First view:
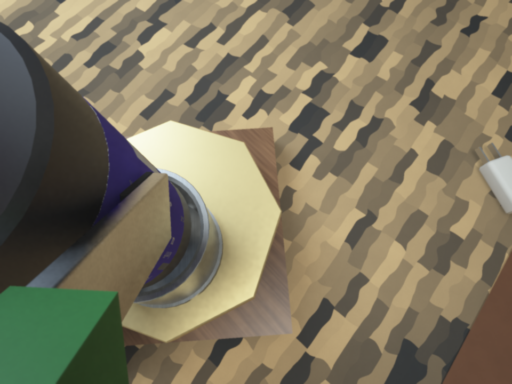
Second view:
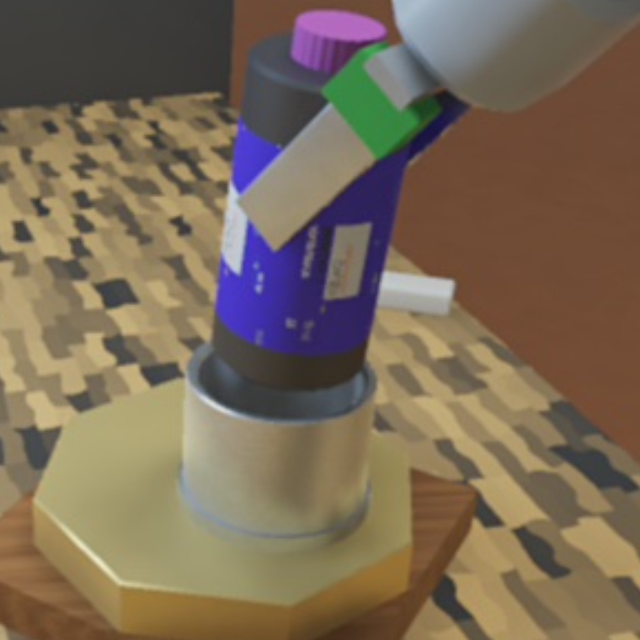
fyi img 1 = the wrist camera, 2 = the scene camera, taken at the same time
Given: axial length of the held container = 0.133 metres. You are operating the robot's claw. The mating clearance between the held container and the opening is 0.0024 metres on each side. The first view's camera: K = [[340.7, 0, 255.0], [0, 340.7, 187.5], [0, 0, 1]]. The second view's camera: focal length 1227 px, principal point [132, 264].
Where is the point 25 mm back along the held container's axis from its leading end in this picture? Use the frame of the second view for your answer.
[296, 295]
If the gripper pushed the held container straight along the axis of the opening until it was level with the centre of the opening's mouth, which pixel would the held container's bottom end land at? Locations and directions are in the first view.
[140, 233]
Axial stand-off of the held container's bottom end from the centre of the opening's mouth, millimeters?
10.9 mm
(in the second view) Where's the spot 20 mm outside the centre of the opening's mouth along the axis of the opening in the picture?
[284, 327]
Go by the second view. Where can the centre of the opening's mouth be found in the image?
[281, 372]
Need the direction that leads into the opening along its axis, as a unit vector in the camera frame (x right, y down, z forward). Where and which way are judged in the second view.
[-0.01, 0.90, 0.43]
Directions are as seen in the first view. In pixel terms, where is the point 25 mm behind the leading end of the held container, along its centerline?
[112, 222]
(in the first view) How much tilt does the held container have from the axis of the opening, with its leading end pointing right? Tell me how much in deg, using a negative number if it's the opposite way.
1
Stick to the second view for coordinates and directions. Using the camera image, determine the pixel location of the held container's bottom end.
[287, 349]
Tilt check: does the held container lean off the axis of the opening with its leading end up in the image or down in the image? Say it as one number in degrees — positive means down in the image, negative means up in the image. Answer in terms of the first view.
-6
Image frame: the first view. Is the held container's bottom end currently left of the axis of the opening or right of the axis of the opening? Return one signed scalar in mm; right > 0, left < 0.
0.3
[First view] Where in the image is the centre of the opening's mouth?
[140, 230]
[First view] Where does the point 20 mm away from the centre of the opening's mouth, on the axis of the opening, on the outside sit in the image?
[127, 221]
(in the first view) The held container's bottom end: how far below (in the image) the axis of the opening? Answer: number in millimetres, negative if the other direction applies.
1.9
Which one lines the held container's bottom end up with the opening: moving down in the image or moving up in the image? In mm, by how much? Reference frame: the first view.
1.9 mm up
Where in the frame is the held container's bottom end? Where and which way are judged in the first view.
[133, 229]
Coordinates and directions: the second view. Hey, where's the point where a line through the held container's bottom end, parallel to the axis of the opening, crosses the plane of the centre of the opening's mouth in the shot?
[285, 373]
